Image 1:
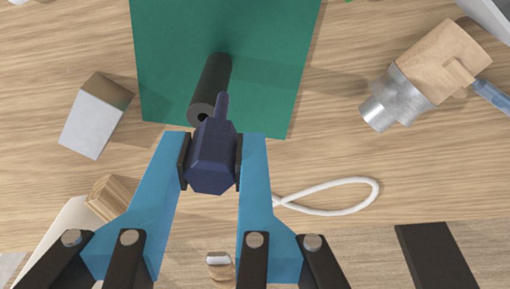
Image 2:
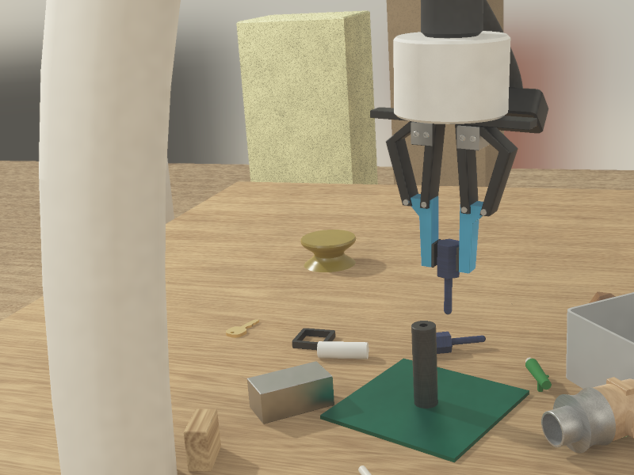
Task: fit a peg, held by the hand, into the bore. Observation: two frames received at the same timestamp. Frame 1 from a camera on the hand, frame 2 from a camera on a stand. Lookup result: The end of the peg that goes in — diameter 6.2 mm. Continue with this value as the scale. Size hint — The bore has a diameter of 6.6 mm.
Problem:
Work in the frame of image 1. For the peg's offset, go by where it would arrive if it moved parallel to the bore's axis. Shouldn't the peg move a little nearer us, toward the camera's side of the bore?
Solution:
No
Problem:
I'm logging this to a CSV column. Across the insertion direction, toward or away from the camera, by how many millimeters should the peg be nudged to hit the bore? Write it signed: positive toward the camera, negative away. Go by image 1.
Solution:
-20.6
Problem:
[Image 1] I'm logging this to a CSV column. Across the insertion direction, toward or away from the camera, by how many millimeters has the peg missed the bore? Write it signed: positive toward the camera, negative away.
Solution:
20.6
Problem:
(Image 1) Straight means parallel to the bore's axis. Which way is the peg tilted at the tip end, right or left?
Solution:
Left
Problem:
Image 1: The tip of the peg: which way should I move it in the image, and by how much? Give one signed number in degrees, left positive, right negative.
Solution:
-2°
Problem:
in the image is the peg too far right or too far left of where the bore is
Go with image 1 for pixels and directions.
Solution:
too far right
